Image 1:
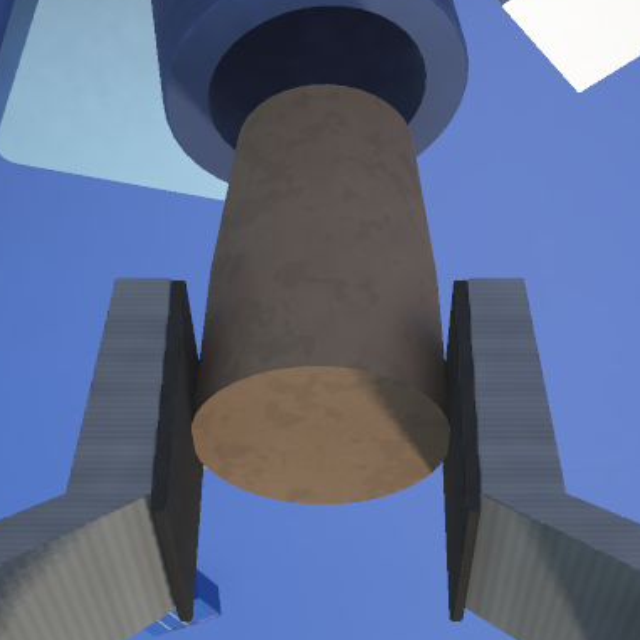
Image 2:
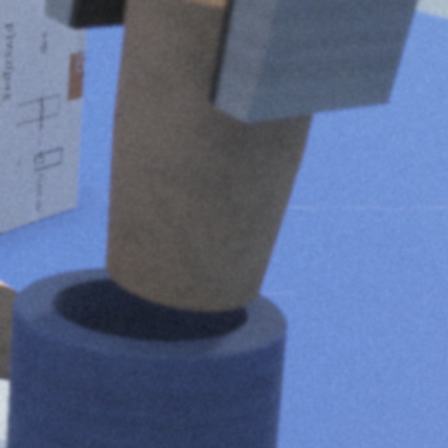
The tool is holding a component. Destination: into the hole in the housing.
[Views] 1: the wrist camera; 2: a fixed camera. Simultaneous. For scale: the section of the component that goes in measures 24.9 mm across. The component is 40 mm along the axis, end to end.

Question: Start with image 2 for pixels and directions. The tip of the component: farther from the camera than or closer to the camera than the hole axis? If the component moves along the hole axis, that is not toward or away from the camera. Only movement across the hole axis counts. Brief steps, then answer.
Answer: Image 2: tip at (182, 274), hole at (149, 307)
Image 1: tip at (325, 150), hole at (318, 93)
Let g be the gap along the axis, d the offset away from image 2's camera, and s the offset to the right in image 2
s ≈ 4.0 mm
In image 2 it looks 4.7 mm out along the axis: 0.95 g + 0.32 d = 4.7
In image 1 it looks -0.5 mm across the axis (right is positive): 0.66 d - 0.76 s = -0.5
Solving: g = 3.7 mm, d = 3.8 mm
Answer: farther
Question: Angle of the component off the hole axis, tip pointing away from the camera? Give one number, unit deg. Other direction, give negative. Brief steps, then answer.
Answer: Tip at (182, 274)
20 mm back along its center line: (208, 133)
If it were straight, that would be at (193, 126)
The difference has a component of 4.2 px closer to the camera
At about 1.67 px/mm, that's 4.2 / 1.67 = 2.5 mm
Its rear end leans asin(2.5 / 20) = 7° that way, so its tip points farther from the camera
Answer: +7
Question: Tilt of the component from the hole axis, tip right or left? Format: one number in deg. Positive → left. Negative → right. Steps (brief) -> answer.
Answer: Tip at (182, 274)
20 mm back along its center line: (208, 133)
If it were straight, that would be at (193, 126)
The difference has a component of 15.4 px right
At about 7.79 px/mm, that's 15.4 / 7.79 = 2.0 mm
Its rear end leans asin(2.0 / 20) = 6° that way, so its tip points left
Answer: +6
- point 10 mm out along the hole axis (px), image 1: (331, 156)
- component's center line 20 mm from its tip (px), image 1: (323, 283)
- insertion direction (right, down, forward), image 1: [-0.16, -0.83, 0.54]
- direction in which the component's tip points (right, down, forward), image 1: [0.00, -0.83, 0.56]
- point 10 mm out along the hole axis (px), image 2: (154, 234)
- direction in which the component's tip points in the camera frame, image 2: [-0.14, 0.93, 0.33]
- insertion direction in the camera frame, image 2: [-0.05, 0.98, 0.21]
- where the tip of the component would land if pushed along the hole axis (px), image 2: (180, 300)
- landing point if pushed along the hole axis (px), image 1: (321, 127)
